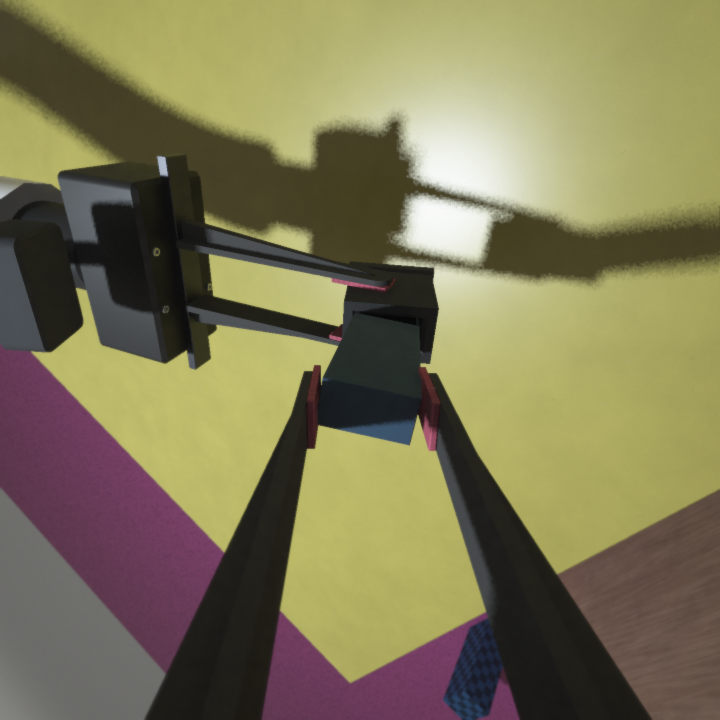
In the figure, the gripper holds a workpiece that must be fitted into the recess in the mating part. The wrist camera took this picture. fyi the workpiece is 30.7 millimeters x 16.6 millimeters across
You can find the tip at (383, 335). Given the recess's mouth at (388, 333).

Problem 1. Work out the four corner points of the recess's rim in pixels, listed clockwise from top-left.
(356, 314), (423, 319), (418, 351), (354, 346)
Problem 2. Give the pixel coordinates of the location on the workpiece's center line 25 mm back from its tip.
(379, 352)
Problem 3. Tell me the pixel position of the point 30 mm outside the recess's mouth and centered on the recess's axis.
(387, 365)
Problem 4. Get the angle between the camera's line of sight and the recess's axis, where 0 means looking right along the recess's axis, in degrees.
27
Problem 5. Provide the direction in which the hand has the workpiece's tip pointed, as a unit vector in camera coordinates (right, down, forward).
[0.11, -0.34, 0.93]
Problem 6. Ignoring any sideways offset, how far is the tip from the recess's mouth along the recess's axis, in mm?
3 mm
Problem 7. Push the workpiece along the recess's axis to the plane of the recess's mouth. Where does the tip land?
(383, 333)
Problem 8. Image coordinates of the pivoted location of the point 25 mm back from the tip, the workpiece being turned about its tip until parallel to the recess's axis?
(382, 362)
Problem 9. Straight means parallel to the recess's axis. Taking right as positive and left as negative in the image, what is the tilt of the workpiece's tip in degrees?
3°
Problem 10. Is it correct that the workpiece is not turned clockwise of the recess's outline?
No
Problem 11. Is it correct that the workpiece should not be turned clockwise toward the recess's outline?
Yes
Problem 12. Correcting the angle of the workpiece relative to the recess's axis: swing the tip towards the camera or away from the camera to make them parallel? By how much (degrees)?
11° towards
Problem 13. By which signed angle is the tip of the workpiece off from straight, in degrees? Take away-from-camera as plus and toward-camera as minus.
+11°
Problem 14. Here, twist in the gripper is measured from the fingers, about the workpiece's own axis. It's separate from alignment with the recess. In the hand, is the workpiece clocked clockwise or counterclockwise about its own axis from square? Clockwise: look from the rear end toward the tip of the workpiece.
Clockwise
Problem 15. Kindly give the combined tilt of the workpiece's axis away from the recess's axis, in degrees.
11
